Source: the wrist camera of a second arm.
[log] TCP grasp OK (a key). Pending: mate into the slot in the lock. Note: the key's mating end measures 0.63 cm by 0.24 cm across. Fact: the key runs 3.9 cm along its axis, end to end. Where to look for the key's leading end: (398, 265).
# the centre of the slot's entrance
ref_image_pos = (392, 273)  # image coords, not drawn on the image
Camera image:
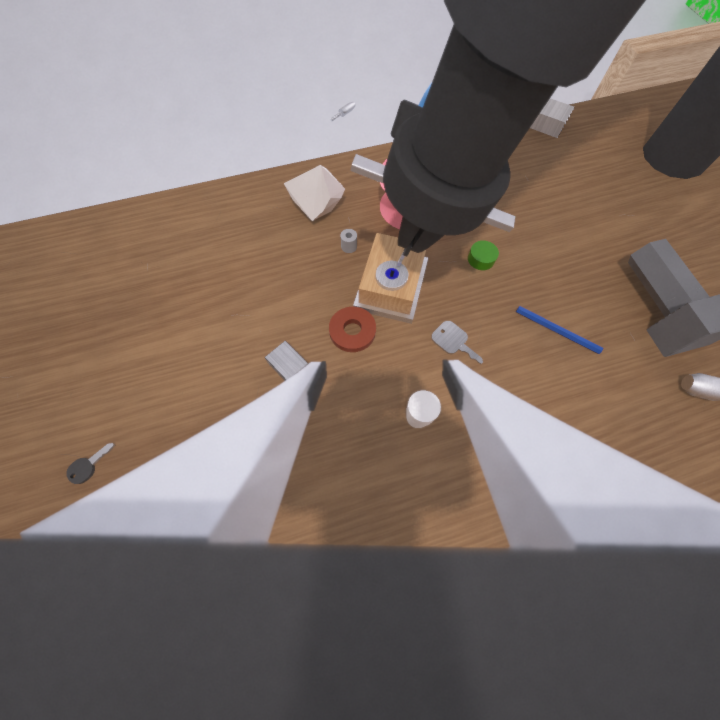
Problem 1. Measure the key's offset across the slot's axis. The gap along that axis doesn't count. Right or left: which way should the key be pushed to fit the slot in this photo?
It should be pushed to the left.
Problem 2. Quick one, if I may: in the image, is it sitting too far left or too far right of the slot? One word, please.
right
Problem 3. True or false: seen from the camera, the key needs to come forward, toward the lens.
True
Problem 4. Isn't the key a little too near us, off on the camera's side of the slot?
No
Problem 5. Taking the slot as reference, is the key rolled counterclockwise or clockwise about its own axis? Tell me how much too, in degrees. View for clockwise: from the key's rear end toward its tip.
Hard to tell from this view: probably between 35° clockwise and 5° counterclockwise. I'd look again from closer, or from another side.
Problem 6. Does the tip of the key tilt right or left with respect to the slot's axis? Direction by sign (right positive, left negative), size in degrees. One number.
-12
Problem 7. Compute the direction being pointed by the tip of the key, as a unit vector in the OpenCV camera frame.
[-0.20, 0.34, 0.92]
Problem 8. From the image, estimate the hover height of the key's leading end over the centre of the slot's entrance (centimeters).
0.49 cm
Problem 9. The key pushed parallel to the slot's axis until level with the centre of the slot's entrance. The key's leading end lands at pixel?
(397, 268)
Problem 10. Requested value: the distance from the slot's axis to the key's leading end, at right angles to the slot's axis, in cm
0.76 cm
